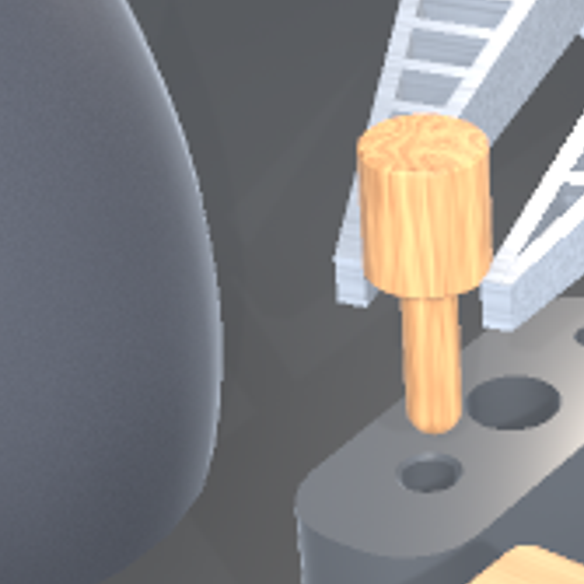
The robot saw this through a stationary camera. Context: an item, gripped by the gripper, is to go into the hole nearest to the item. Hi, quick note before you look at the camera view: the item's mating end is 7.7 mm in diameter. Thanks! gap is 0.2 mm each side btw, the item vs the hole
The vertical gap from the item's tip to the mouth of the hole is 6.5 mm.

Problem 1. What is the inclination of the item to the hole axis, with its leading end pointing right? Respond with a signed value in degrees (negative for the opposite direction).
-1

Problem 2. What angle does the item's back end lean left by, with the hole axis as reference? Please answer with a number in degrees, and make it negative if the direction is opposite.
-1

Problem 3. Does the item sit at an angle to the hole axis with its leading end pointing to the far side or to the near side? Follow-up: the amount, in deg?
near side, 3°
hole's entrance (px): (429, 472)
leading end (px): (435, 430)
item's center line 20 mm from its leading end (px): (429, 302)
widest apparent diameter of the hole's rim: 58 px
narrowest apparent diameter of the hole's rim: 33 px
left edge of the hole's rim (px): (400, 474)
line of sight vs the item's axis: 59°
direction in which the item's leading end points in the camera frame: [-0.01, 0.80, 0.59]
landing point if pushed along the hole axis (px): (438, 469)
